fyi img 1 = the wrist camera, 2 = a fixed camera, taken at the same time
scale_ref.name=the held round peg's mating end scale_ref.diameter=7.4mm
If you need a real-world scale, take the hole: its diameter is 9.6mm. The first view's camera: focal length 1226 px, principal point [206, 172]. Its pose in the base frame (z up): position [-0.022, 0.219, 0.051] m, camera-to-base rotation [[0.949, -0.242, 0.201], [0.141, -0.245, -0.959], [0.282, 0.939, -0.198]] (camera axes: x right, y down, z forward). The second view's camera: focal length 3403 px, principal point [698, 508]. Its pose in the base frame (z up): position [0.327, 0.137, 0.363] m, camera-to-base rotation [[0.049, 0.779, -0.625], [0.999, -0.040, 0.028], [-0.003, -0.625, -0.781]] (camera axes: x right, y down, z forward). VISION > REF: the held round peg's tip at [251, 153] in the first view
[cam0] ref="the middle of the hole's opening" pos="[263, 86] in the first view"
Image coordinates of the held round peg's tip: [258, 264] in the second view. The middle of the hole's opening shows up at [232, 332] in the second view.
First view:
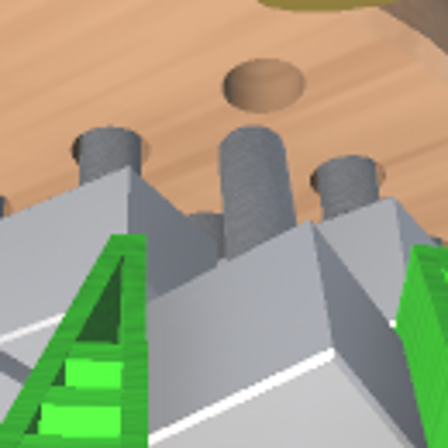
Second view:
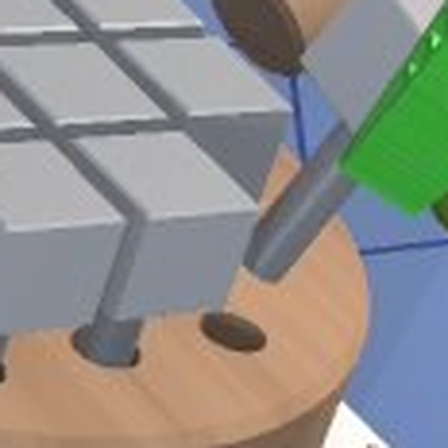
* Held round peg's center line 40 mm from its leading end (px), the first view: [286, 429]
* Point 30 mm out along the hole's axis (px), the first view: [281, 313]
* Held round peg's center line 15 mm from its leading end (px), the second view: [322, 185]
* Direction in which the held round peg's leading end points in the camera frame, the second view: [-0.62, 0.68, 0.38]
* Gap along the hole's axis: 10.1 mm
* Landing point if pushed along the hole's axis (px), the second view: [235, 325]
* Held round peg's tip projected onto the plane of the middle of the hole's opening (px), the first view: [246, 83]
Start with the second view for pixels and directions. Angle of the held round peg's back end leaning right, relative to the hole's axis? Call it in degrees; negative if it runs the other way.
+17
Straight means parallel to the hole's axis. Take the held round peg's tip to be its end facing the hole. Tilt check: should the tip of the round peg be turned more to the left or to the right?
right
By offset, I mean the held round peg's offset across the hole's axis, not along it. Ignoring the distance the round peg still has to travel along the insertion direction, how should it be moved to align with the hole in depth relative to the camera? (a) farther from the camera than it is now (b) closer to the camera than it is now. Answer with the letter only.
b
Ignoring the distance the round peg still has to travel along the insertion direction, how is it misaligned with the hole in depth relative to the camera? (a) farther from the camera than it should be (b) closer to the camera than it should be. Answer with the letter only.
a
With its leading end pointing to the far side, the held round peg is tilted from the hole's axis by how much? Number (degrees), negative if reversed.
-4
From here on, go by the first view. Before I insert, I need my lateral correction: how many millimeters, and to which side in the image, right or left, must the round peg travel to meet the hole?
1.9 mm, right
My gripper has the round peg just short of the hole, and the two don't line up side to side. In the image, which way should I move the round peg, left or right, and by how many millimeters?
Right, 1.9 mm
